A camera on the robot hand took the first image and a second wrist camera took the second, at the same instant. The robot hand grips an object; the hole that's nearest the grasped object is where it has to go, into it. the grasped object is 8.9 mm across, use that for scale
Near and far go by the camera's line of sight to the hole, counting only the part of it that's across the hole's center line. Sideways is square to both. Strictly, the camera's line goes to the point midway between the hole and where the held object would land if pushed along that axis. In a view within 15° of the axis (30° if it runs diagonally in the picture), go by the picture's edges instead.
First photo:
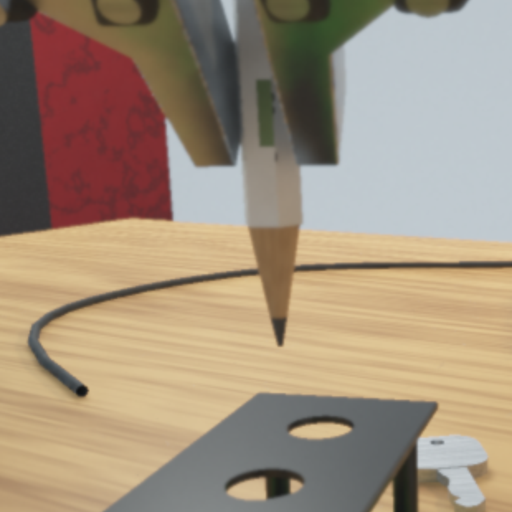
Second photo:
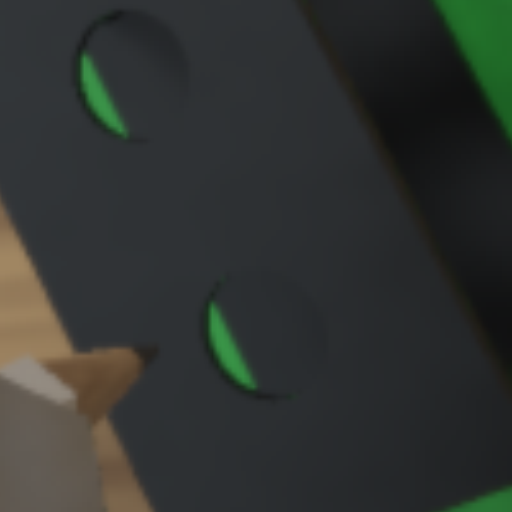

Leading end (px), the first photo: (280, 346)
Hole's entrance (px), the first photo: (264, 483)
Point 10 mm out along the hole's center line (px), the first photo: (261, 420)
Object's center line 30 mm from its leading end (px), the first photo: (269, 141)
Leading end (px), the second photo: (154, 349)
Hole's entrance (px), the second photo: (263, 334)
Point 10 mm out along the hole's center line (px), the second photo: (212, 364)
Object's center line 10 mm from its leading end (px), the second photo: (89, 384)
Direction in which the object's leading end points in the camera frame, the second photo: [0.57, -0.14, 0.81]
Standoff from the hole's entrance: 20.6 mm
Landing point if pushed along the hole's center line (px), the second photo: (264, 288)
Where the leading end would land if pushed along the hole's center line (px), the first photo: (287, 475)
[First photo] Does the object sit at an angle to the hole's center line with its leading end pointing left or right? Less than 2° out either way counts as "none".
none
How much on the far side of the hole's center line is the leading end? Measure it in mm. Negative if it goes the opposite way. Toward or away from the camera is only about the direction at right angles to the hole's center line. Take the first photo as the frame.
2.4
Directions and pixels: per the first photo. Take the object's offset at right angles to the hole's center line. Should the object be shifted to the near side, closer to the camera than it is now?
Yes
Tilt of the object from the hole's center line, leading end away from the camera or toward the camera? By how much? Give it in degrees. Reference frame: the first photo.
0°
